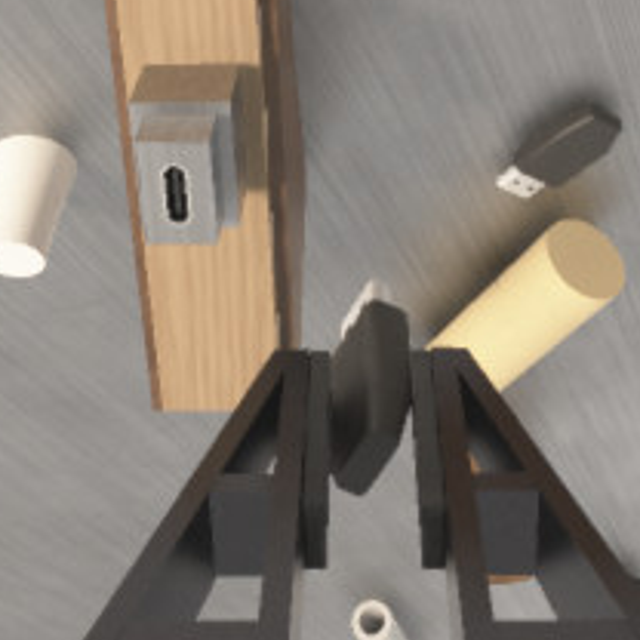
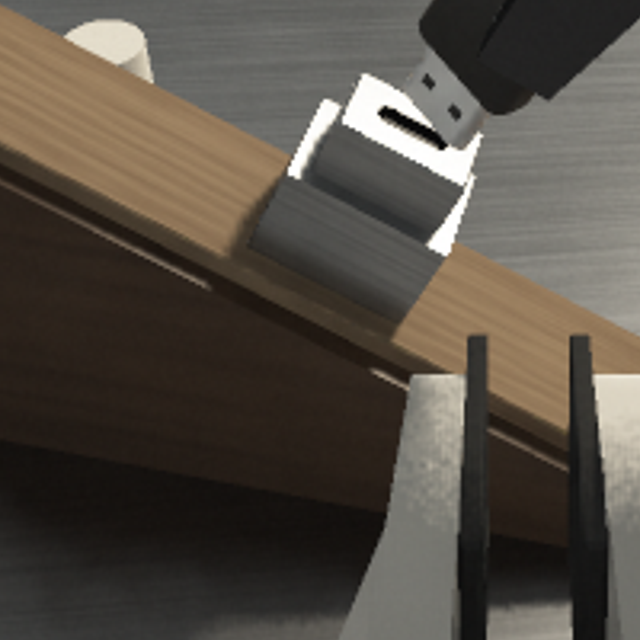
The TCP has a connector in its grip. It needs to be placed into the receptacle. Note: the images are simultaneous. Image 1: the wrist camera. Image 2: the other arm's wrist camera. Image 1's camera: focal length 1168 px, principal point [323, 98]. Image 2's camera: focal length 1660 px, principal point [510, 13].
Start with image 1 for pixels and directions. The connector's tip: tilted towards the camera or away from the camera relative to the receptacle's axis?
away
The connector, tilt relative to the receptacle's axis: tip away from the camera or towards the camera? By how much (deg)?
away, 2 degrees
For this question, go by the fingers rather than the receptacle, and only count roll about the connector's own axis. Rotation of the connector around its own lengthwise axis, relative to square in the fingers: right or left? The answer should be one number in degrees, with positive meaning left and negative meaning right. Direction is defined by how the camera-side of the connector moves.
-30
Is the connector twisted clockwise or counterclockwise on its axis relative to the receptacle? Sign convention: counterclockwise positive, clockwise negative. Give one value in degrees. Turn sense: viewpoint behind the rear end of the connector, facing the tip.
-30
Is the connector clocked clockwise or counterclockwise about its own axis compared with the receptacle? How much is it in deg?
clockwise, 30 degrees
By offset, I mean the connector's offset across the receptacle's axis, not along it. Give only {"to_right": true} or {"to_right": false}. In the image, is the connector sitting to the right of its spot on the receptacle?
{"to_right": true}
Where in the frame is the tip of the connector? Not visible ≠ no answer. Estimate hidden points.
[364, 306]
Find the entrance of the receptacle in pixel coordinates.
[176, 195]
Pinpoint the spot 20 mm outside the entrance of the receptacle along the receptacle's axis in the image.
[150, 280]
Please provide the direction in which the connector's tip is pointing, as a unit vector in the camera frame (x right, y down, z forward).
[0.03, -0.38, 0.92]
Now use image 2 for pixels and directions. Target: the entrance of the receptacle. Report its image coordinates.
[413, 128]
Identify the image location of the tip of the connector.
[434, 117]
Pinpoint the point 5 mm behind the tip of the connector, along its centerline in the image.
[459, 81]
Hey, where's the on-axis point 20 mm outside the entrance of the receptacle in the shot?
[492, 0]
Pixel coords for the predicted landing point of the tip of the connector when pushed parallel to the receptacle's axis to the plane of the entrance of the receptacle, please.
[335, 274]
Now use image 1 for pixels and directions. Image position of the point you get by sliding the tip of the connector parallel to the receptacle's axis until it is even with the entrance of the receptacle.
[365, 203]
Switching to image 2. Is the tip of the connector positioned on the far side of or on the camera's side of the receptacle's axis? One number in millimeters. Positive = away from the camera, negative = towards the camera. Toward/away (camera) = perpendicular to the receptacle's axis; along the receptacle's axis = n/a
-24.9
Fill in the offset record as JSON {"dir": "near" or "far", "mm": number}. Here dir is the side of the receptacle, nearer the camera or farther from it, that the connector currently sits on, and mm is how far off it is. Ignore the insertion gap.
{"dir": "near", "mm": 24.9}
